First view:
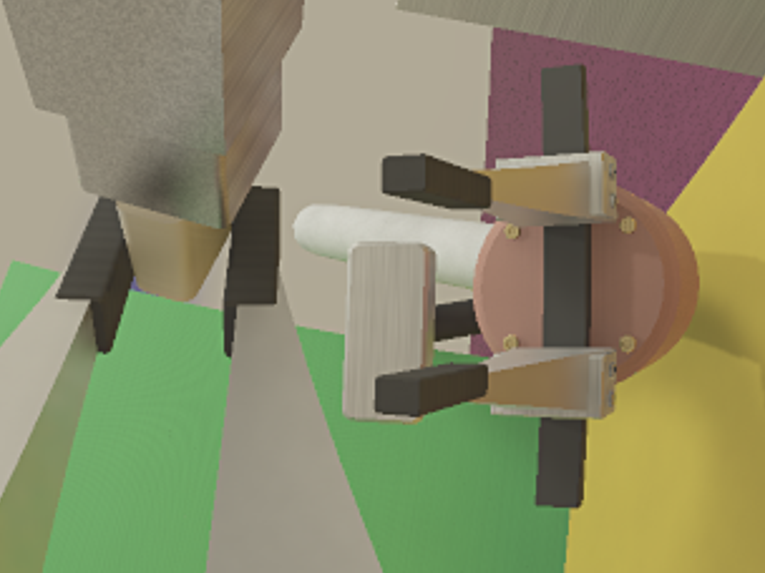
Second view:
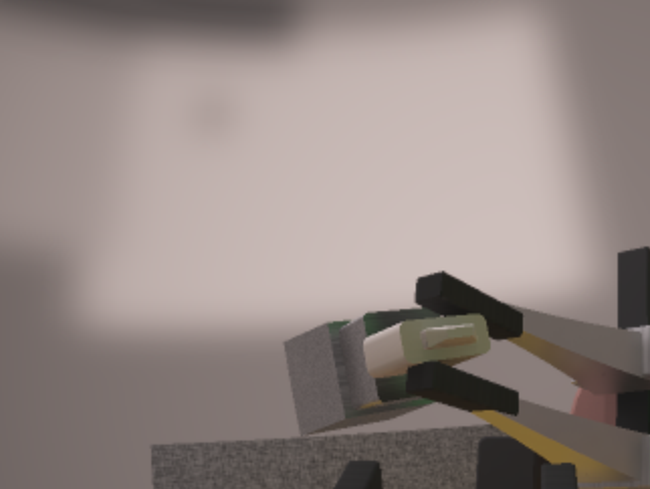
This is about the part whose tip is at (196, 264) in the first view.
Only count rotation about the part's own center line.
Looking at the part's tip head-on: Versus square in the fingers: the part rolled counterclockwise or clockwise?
Counterclockwise
